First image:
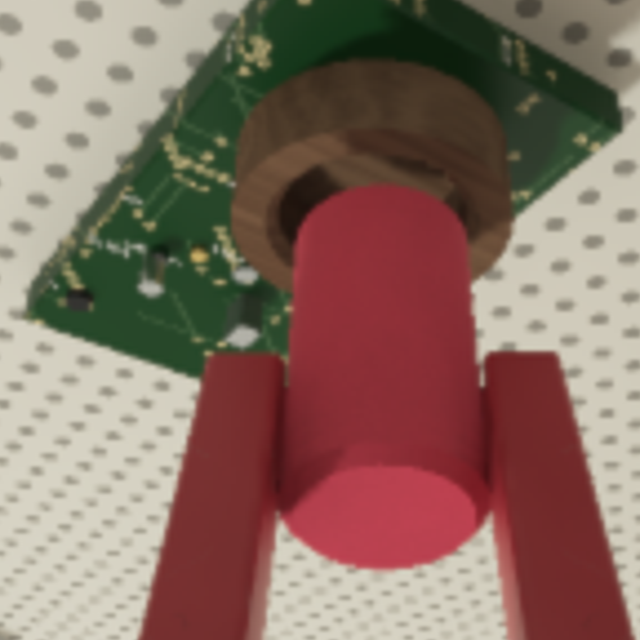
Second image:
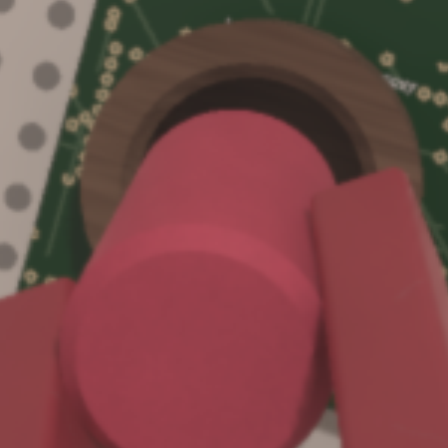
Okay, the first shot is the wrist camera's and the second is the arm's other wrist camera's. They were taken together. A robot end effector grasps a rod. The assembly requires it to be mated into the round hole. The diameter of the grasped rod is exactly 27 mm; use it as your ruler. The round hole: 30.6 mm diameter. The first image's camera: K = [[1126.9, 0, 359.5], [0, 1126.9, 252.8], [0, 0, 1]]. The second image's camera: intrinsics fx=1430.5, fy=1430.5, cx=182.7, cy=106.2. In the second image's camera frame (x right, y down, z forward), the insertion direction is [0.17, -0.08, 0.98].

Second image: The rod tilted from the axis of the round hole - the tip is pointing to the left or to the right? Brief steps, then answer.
Tip at x=235, y=207
50 mm back along its center line: x=195, y=358
If it were straight, that would be at x=168, y=285
The difference has a component of 26.6 px to the right
At about 10.27 px/mm, that's 26.6 / 10.27 = 2.6 mm
Its back end leans asin(2.6 / 50) = 3° that way, so its tip points to the left
=> left
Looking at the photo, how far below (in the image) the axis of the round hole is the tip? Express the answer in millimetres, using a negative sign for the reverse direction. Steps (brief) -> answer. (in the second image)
Tip at x=235, y=207, round hole at x=248, y=193
Gap along the axis ≈ 3.6 mm
Pushed straight in, it lands at x=239, y=203
Its miss has a component of 10.0 px toward the bottom of the picture
Scale that way ≈ 7.48 px/mm
Offset = 10.0 / 7.48 = 1.3 mm
=> 1.3
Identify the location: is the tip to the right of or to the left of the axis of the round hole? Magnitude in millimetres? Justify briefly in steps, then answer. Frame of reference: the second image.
Tip at x=235, y=207, round hole at x=248, y=193
Gap along the axis ≈ 3.6 mm
Pushed straight in, it lands at x=239, y=203
Its miss has a component of 8.5 px to the left
Scale that way ≈ 7.5 px/mm
Offset = 8.5 / 7.5 = 1.1 mm
=> 1.1 mm left
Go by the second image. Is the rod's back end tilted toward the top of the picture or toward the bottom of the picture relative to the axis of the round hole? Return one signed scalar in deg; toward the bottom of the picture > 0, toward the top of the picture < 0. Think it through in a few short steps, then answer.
Tip at x=235, y=207
50 mm back along its center line: x=195, y=358
If it were straight, that would be at x=168, y=285
The difference has a component of 73.1 px toward the bottom of the picture
At about 10.25 px/mm, that's 73.1 / 10.25 = 7.1 mm
Its back end leans asin(7.1 / 50) = 8° that way, so its tip points toward the top of the picture
=> 8
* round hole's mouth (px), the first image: x=372, y=228
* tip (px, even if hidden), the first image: x=381, y=242
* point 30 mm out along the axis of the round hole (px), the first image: x=372, y=388
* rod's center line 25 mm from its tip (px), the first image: x=382, y=360
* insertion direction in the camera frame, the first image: [0.01, -0.78, 0.62]
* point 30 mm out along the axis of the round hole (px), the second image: x=215, y=231
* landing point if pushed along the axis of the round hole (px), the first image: x=381, y=224
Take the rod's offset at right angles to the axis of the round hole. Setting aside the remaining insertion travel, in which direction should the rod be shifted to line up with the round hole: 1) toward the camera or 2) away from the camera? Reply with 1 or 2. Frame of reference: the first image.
2
